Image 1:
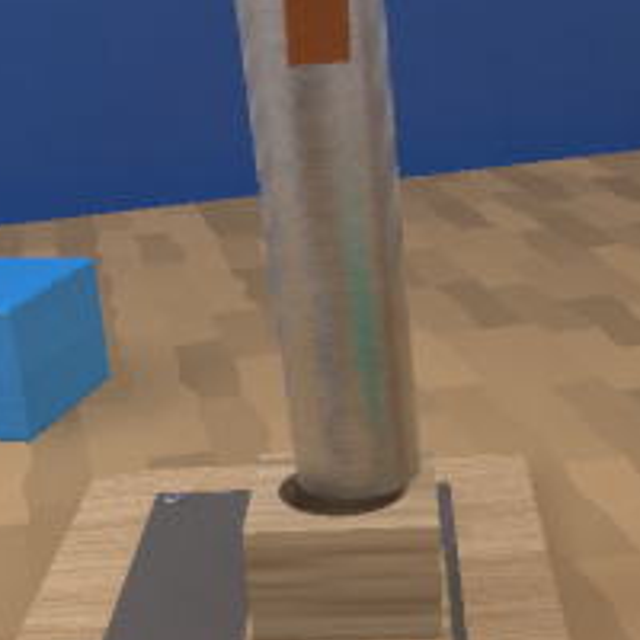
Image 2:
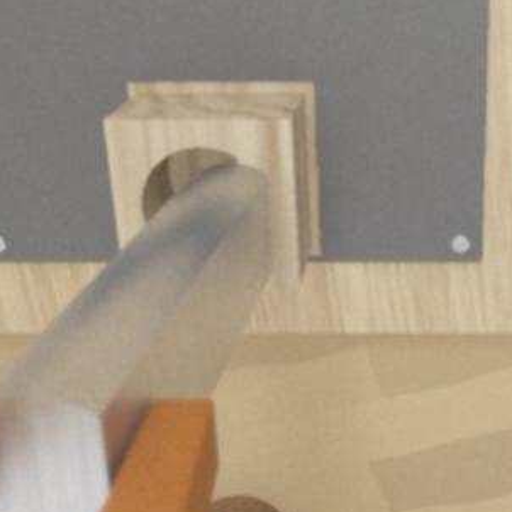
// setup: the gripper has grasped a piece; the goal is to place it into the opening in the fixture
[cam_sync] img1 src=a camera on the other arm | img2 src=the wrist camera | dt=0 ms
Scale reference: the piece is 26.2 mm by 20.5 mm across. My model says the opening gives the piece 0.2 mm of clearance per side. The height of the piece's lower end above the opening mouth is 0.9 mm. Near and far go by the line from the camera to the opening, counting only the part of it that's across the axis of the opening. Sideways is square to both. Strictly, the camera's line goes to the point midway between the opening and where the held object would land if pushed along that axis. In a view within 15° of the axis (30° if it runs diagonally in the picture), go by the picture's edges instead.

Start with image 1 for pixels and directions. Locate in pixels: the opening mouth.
(342, 487)
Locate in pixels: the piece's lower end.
(358, 470)
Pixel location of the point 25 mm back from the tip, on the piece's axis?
(346, 358)
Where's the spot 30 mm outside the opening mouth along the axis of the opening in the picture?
(334, 348)
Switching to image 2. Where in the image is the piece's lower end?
(235, 223)
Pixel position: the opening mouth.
(205, 208)
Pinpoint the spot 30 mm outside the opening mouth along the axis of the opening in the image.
(170, 262)
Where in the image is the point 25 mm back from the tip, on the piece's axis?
(207, 264)
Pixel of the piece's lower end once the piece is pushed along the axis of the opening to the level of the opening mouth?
(236, 221)
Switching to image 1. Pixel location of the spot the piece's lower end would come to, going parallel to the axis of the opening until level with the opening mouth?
(358, 474)
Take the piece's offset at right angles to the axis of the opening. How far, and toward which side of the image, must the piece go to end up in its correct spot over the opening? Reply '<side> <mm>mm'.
left 3.4mm
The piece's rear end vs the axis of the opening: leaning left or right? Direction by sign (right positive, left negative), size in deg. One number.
-3
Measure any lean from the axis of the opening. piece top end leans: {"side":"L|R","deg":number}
{"side":"L","deg":3}
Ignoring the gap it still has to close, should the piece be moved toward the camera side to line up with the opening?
Yes
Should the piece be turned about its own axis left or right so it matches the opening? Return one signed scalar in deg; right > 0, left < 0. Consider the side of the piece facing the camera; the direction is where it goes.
0
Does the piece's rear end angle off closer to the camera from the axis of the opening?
yes
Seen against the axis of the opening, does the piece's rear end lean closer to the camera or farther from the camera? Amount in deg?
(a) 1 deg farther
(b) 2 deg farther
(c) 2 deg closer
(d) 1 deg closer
c
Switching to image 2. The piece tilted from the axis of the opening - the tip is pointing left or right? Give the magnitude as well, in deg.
3 deg right
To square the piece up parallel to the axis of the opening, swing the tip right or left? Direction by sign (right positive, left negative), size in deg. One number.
-3
